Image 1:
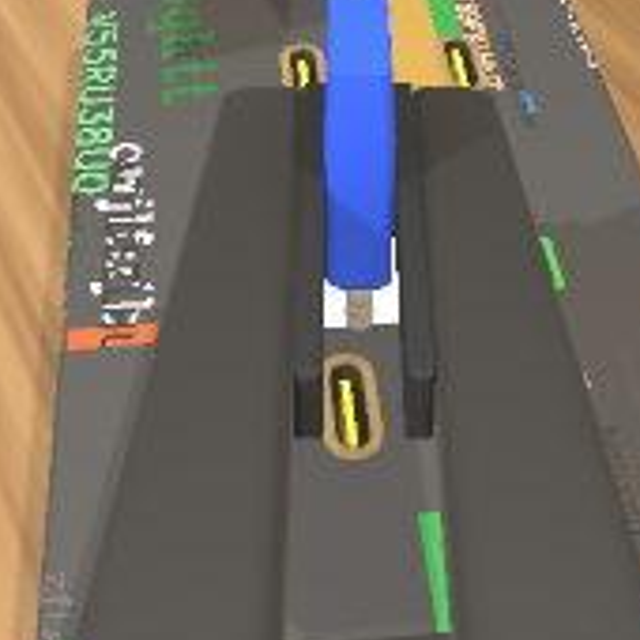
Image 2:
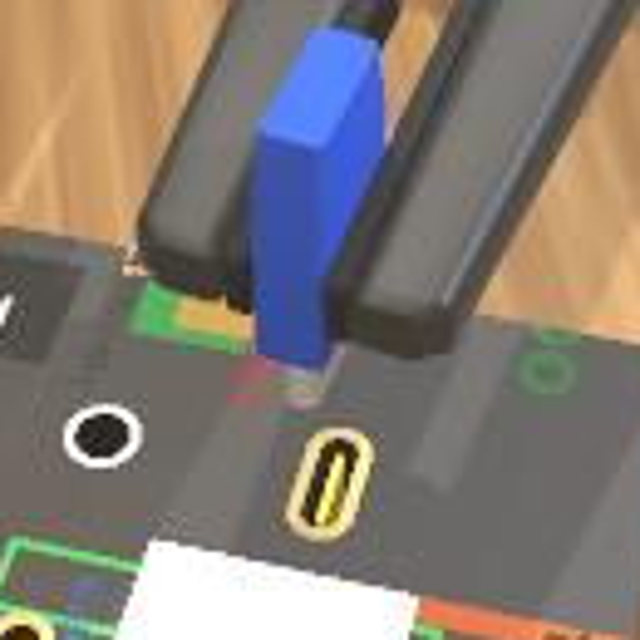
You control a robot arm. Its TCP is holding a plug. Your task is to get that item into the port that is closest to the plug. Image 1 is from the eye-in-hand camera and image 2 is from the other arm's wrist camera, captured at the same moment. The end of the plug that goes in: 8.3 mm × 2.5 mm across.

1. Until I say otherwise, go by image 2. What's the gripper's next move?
Roll the plug 6 degrees counterclockwise, as seen from its rear end. Move the plug 0.7 mm right. Then guide it straight in.

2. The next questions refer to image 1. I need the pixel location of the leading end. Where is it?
(358, 291)

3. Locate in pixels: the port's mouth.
(349, 405)

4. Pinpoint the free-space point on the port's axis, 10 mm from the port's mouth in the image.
(350, 329)

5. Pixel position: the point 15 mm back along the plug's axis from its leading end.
(359, 159)

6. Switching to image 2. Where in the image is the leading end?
(319, 367)

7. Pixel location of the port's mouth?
(330, 482)

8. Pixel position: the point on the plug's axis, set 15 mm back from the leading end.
(319, 227)

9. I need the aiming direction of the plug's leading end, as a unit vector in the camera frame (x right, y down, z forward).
[0.00, 0.61, 0.79]

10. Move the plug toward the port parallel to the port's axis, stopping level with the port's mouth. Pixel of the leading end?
(321, 483)

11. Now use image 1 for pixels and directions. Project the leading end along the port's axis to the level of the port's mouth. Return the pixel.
(355, 402)
